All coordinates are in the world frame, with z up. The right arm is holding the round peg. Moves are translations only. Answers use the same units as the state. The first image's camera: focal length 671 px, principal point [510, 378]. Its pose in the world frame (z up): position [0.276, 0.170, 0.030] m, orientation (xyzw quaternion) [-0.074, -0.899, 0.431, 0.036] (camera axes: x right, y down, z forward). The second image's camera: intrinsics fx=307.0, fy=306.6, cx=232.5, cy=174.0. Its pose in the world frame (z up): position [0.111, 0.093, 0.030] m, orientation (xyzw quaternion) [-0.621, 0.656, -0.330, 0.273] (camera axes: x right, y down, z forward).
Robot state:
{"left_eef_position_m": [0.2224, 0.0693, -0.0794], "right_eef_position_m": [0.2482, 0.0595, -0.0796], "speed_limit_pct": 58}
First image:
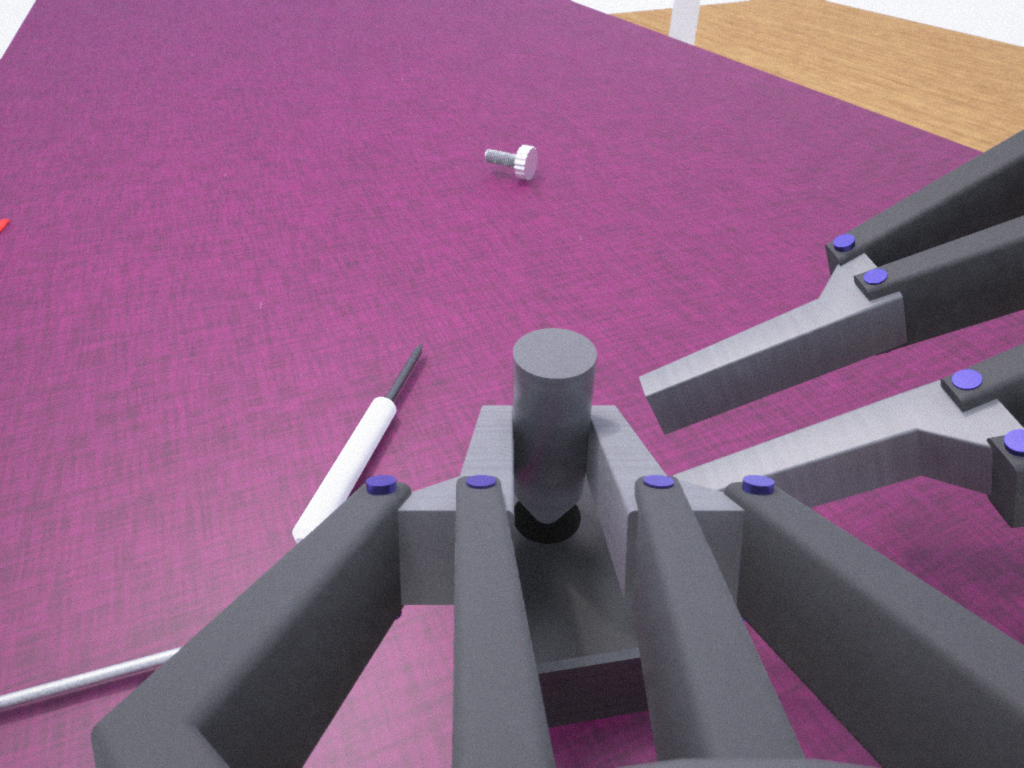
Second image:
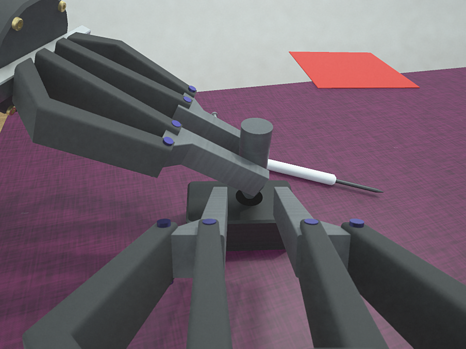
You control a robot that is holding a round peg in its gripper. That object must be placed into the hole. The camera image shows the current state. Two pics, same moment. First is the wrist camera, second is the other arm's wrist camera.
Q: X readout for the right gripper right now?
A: 0.2482

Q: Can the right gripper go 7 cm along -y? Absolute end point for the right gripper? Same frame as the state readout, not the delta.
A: [0.2482, -0.0105, -0.0796]

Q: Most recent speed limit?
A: 58%
